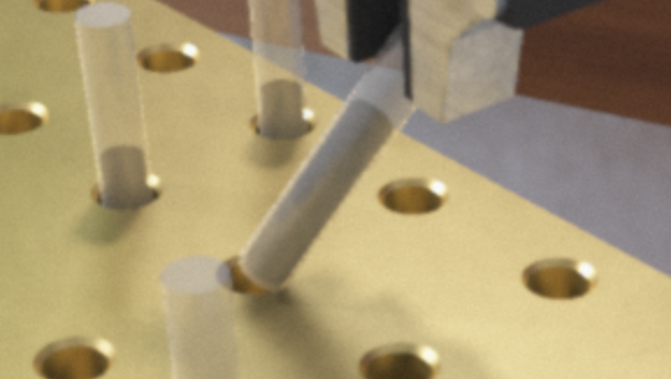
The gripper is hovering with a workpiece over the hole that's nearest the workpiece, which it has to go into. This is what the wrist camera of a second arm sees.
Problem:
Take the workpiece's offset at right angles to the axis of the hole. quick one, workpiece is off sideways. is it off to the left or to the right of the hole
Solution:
to the right
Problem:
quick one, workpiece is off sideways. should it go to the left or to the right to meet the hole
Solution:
to the left
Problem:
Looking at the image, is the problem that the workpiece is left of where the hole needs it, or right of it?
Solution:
It's right of it.
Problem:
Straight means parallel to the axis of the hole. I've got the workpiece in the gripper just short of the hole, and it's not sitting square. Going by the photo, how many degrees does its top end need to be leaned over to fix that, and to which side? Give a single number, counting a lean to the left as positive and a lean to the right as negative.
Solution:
34°
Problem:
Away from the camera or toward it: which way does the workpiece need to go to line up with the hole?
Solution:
away
